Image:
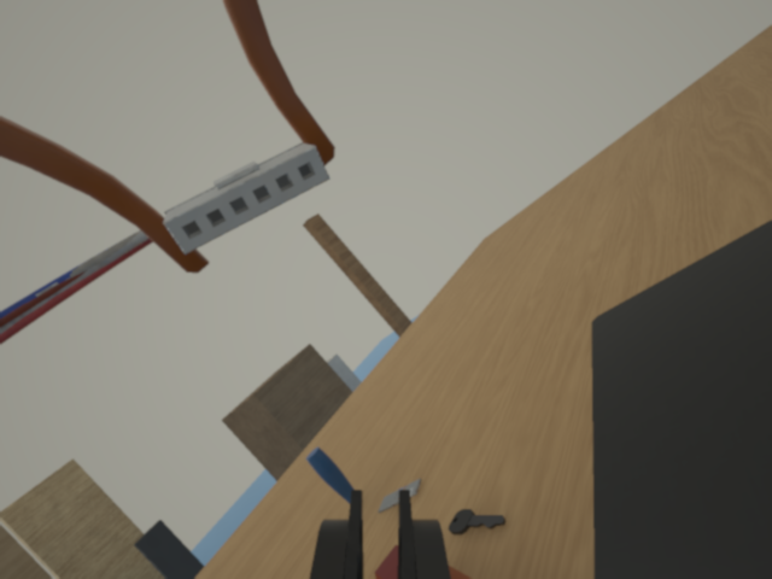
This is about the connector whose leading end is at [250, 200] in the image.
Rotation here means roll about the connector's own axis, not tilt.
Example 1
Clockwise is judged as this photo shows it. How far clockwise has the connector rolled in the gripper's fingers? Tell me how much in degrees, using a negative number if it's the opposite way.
12
